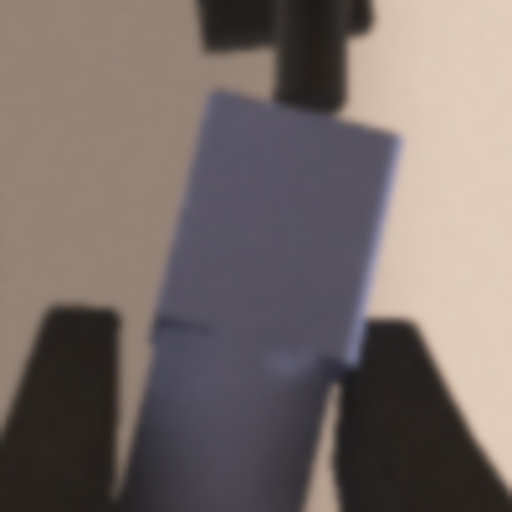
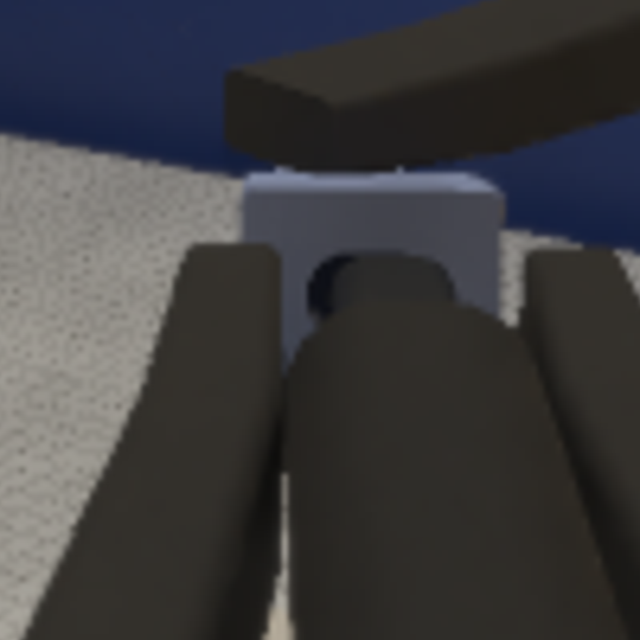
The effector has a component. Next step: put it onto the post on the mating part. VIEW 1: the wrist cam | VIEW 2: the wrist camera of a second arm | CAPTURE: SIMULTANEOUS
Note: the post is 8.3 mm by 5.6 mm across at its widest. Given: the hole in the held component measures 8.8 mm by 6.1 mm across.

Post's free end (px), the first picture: [309, 104]
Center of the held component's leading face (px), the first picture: [297, 136]
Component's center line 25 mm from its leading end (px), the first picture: [224, 446]
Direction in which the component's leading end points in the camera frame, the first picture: [0.23, -0.95, 0.22]
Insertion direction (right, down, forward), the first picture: [0.03, -0.98, 0.21]
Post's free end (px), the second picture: [392, 296]
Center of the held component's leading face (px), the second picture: [371, 297]
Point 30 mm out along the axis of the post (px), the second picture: [372, 184]
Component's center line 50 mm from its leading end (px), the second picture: [348, 244]
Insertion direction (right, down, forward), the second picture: [0.07, 0.18, -0.98]
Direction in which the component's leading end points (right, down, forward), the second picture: [0.07, -0.02, -1.00]
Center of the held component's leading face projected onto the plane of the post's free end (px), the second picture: [373, 307]
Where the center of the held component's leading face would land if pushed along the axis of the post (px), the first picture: [298, 108]

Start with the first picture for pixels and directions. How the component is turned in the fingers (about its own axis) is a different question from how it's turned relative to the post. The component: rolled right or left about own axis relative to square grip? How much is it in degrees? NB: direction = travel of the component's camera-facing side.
0°

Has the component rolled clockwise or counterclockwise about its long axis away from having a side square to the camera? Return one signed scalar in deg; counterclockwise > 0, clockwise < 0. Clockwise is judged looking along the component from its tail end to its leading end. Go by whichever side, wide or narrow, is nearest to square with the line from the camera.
-2

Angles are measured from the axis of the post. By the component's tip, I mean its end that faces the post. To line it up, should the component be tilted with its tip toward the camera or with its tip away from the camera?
Tilt it 2° with its tip toward the camera.

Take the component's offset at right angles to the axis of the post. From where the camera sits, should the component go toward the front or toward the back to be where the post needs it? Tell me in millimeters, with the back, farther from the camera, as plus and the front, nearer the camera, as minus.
-1 mm

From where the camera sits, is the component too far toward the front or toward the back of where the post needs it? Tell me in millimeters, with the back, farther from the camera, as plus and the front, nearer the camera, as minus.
+1 mm

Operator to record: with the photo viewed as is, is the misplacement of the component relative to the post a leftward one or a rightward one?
Leftward

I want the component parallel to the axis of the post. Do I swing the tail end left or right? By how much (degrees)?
Right, 11°

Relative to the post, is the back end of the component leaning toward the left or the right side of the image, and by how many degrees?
Toward the left side, 11 degrees

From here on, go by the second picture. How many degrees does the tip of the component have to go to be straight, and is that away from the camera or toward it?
11°, away from the camera

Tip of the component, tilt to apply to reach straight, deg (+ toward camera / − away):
-11°
